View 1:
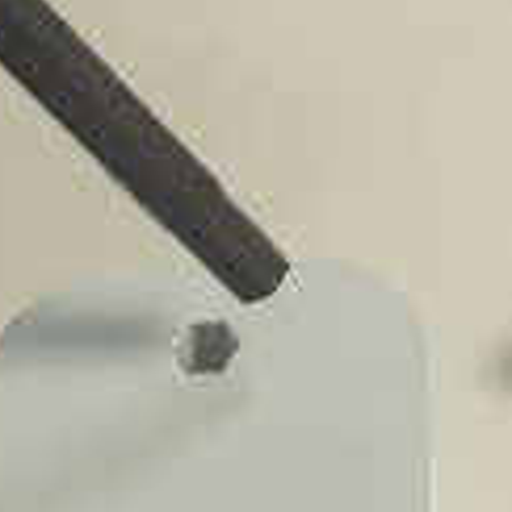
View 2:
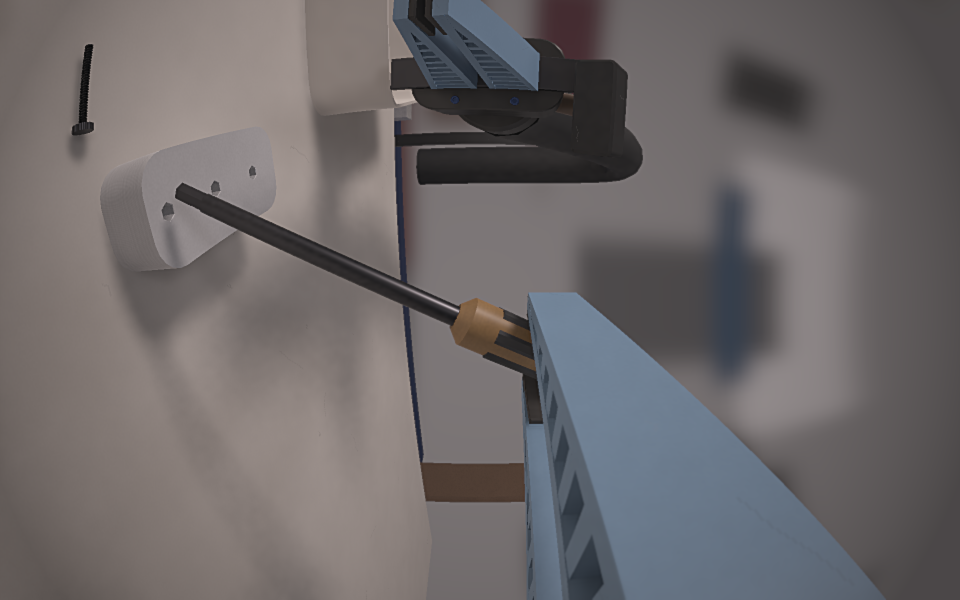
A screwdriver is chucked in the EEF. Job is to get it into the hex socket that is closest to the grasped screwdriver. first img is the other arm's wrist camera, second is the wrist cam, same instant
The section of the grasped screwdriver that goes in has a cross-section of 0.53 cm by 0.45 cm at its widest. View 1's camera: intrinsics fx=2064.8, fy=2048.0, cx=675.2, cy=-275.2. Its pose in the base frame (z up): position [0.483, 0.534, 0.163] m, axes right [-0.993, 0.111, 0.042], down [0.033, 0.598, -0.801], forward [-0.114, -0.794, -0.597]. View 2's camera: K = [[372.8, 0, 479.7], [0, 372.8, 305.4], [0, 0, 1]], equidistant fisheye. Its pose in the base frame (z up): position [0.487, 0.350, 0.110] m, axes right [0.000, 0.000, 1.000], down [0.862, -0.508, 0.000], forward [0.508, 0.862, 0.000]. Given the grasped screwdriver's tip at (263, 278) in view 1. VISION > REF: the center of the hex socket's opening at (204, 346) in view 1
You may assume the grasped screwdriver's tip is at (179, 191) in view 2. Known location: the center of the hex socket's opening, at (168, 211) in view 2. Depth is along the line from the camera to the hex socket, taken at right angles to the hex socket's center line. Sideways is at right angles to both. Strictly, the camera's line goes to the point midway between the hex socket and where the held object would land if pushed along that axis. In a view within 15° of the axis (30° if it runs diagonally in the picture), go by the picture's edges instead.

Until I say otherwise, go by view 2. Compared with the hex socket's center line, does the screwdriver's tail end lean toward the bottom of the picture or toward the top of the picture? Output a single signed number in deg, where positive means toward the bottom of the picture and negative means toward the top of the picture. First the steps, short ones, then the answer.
Leading end at (179, 191)
50 mm back along its center line: (333, 262)
If it were straight, that would be at (343, 165)
The difference has a component of 98.0 px toward the bottom of the picture
At about 4.33 px/mm, that's 98.0 / 4.33 = 22.6 mm
Its tail end leans asin(22.6 / 50) = 27° that way, so its leading end points toward the top of the picture
Answer: 27

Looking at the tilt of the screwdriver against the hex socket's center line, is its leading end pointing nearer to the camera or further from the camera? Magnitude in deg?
4° nearer

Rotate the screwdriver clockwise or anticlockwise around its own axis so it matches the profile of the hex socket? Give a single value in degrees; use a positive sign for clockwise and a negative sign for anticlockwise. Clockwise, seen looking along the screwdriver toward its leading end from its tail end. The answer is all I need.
-4

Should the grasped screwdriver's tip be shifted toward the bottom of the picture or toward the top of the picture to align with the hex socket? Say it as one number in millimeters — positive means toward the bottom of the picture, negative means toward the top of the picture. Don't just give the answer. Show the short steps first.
Leading end at (179, 191), hex socket at (168, 211)
Gap along the axis ≈ 7.4 mm
Pushed straight in, it lands at (163, 195)
Its miss has a component of 17.7 px toward the top of the picture
Scale that way ≈ 3.52 px/mm
Offset = 17.7 / 3.52 = 5.0 mm
Answer: 5.0

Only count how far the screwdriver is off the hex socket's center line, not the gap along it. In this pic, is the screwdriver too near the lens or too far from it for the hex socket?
Too near

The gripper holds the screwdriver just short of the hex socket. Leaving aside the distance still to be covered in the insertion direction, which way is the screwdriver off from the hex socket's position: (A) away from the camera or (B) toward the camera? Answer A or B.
B

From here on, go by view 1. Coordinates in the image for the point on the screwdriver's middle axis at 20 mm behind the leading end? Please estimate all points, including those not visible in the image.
(117, 129)

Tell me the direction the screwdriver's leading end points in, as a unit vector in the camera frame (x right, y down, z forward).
[0.42, 0.70, 0.58]

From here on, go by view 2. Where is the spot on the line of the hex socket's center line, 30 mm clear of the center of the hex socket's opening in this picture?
(246, 198)

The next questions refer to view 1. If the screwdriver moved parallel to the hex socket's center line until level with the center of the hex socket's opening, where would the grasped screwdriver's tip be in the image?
(270, 337)

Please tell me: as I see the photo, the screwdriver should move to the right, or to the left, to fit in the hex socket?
To the left

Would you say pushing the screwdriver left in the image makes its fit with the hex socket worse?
No
